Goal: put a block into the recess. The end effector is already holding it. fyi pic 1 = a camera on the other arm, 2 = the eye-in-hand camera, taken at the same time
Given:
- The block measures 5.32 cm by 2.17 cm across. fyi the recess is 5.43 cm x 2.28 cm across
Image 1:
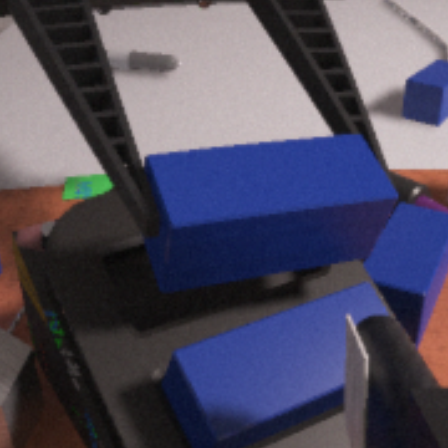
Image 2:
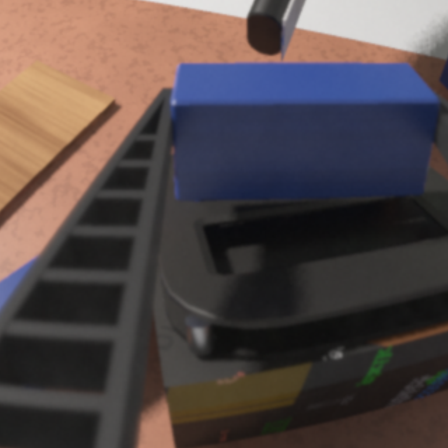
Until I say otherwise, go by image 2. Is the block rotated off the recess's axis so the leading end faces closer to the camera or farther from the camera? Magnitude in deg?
farther, 7°

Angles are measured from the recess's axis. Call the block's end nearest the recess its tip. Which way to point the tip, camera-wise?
Toward the camera.

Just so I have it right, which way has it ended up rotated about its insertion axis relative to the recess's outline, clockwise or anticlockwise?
Clockwise

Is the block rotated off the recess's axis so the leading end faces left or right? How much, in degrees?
left, 3°

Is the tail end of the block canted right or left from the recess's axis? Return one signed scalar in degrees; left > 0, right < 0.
-3

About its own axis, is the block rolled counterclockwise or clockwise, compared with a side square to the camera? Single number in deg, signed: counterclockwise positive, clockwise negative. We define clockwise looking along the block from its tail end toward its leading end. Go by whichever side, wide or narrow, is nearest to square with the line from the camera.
9

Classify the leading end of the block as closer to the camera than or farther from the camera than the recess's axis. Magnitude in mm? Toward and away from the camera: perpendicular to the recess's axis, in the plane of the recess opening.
farther, 2.2 mm

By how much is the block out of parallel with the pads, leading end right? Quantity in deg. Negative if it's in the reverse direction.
0

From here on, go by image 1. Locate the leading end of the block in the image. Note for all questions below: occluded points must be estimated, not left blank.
x=256, y=241

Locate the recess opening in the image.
x=216, y=261

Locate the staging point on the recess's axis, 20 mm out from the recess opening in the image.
x=235, y=214

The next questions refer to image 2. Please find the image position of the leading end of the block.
x=297, y=173

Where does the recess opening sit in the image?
x=326, y=228

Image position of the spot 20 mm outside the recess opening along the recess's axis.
x=328, y=146

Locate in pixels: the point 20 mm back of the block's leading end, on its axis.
x=302, y=91

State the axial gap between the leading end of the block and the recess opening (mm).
12.6 mm

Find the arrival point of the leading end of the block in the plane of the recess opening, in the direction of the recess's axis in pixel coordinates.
x=297, y=223

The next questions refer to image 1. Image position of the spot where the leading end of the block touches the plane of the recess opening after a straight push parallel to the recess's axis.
x=243, y=268

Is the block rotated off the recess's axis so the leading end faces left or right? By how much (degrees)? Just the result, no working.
right, 6°
